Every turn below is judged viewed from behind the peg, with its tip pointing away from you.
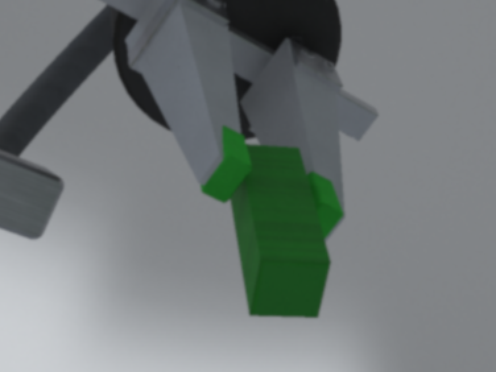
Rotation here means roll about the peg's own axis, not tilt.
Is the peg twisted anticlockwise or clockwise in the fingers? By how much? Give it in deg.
Clockwise, 26 deg

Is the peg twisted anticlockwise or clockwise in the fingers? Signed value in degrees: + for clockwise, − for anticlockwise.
26
